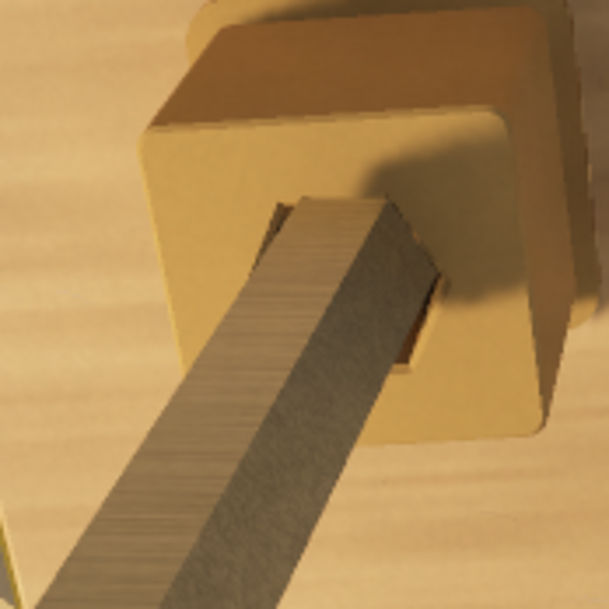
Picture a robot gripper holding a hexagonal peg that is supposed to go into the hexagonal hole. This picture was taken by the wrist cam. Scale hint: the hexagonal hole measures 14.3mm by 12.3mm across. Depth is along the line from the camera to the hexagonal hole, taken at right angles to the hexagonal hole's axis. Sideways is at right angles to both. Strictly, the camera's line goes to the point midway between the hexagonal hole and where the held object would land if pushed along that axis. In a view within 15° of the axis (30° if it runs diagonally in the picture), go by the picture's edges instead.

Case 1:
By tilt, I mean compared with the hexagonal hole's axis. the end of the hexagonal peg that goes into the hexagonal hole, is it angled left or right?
right
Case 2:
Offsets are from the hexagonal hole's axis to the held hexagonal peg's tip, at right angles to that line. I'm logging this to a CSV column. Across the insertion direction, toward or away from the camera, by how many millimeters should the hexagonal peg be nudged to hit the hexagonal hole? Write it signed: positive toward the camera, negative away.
-2.8
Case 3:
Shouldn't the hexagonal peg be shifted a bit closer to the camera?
No
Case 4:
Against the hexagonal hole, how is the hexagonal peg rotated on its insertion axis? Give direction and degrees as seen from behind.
Clockwise 3.8°
